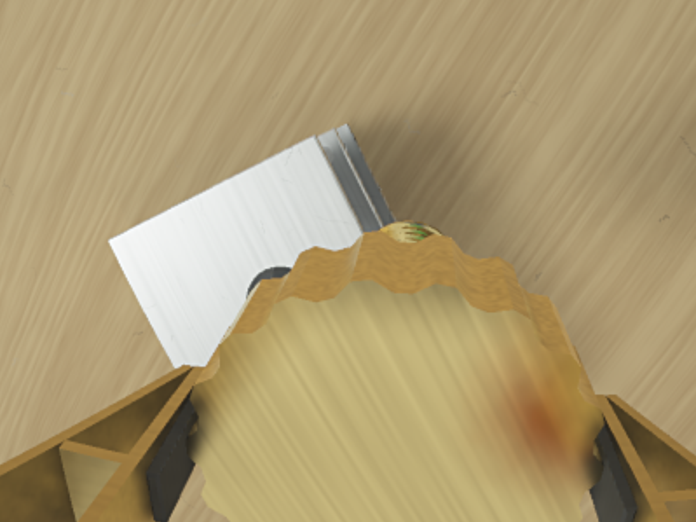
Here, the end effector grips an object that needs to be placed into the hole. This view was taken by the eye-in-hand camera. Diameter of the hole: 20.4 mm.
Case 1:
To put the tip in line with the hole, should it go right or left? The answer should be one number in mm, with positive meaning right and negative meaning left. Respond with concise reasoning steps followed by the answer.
Tip at (407, 266), hole at (284, 305)
Gap along the axis ≈ 24.0 mm
Pushed straight in, it lands at (422, 237)
Its miss has a component of 139.7 px right
Scale that way ≈ 4.11 px/mm
Offset = 139.7 / 4.11 = 34.0 mm
=> -34.0
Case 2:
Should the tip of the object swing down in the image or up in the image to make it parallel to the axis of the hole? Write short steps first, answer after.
Tip at (407, 266)
50 mm back along its center line: (397, 407)
If it were straight, that would be at (354, 374)
The difference has a component of 32.0 px down in the image
At about 6.79 px/mm, that's 32.0 / 6.79 = 4.7 mm
Its tail end leans asin(4.7 / 50) = 5° that way, so its tip points up in the image
=> Down
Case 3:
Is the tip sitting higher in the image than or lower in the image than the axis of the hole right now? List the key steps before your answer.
Tip at (407, 266), hole at (284, 305)
Gap along the axis ≈ 24.0 mm
Pushed straight in, it lands at (422, 237)
Its miss has a component of 76.0 px up in the image
Scale that way ≈ 4.0 px/mm
Offset = 76.0 / 4.0 = 19.0 mm
=> Higher
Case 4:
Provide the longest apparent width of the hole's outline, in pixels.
83
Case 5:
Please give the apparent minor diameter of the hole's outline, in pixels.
72
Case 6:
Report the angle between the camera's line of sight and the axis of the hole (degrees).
27
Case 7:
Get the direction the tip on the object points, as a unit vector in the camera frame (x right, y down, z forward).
[0.02, -0.15, 0.99]
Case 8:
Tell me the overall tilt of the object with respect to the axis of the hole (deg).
8
